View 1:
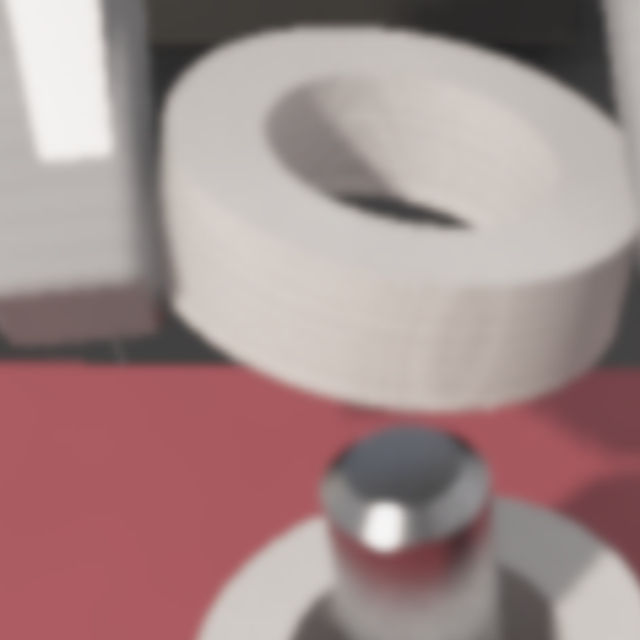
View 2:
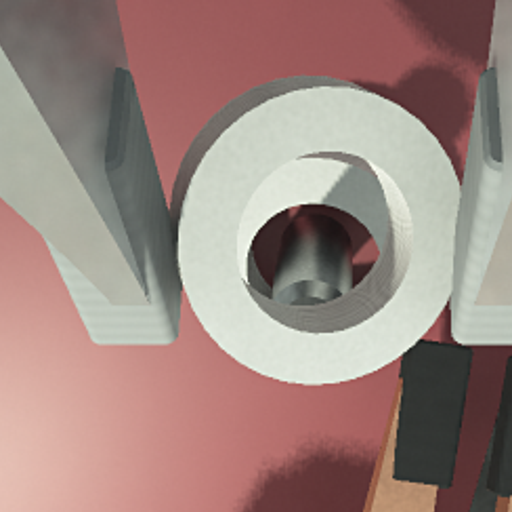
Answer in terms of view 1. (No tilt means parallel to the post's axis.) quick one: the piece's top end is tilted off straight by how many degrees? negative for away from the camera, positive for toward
-5°
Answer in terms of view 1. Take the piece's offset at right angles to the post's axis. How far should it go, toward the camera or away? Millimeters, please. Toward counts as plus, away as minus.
+14.5 mm
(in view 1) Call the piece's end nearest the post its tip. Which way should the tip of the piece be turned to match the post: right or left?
Right
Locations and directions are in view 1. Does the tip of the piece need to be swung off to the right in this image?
Yes.
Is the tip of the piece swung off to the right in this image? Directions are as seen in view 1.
No.
